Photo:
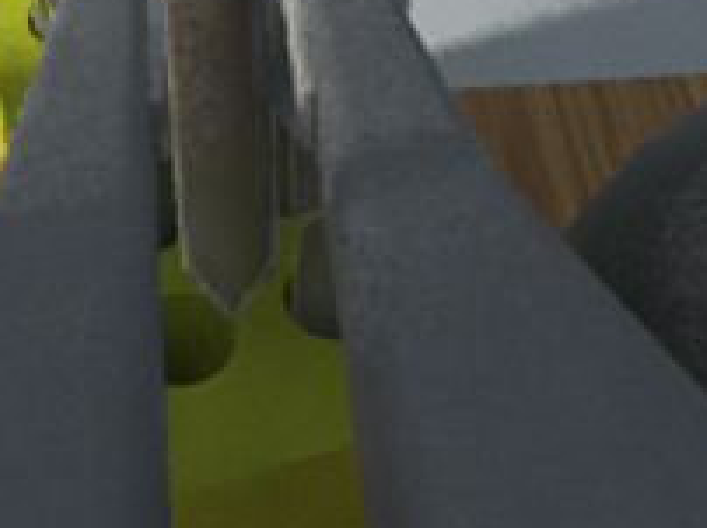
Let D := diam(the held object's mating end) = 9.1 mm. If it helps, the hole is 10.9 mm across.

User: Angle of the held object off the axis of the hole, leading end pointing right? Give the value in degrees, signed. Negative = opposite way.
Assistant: 0.0
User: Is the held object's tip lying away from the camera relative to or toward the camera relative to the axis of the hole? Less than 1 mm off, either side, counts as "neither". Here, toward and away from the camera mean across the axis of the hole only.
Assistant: away
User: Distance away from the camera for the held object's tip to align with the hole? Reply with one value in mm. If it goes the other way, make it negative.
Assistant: -1.5
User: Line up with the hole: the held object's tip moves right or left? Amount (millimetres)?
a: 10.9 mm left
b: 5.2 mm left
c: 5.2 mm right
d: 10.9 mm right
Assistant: b
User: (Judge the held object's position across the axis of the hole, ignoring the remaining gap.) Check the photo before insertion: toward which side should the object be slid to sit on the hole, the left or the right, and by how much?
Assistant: The left, 5.2 mm
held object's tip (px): (232, 308)
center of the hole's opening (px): (181, 338)
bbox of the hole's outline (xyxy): [125, 292, 237, 386]
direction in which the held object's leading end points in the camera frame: [0.02, 0.79, 0.62]
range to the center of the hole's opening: 16.3 cm
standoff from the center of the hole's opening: 1.9 mm
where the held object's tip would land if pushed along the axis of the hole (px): (233, 321)
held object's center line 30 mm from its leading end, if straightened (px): (222, 90)
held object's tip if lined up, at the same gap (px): (180, 326)
